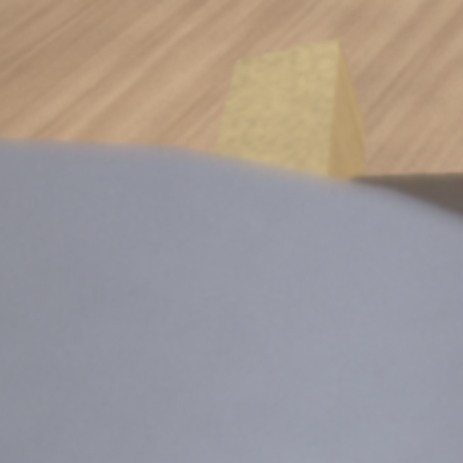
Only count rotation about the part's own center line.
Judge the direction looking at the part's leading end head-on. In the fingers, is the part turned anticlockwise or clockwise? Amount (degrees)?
11° clockwise
